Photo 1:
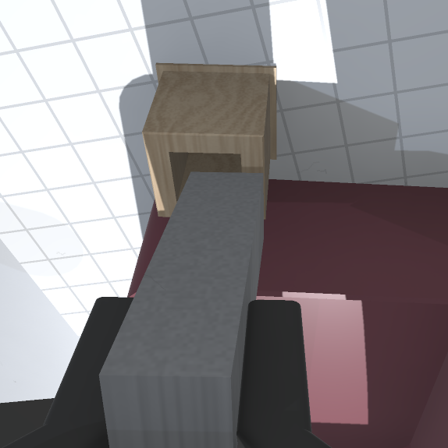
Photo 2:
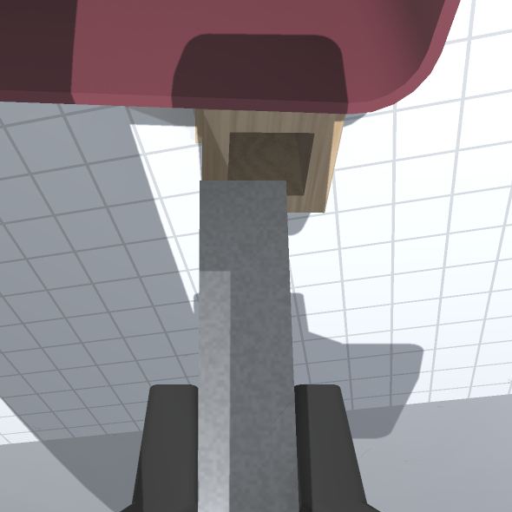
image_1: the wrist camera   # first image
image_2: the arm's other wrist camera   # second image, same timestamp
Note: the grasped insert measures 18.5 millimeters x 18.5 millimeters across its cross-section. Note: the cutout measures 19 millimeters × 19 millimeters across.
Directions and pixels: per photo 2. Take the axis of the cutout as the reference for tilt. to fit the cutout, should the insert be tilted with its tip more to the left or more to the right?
left
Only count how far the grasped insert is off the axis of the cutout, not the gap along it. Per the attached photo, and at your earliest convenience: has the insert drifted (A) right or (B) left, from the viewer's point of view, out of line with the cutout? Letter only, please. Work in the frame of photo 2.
B
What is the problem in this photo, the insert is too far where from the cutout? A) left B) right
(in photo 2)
A
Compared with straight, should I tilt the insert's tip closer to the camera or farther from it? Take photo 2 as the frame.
Farther from the camera.
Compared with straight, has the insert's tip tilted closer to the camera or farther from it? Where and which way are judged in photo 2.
Closer to the camera.
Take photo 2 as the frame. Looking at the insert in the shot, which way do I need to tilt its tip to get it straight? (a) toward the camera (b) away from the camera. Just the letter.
b
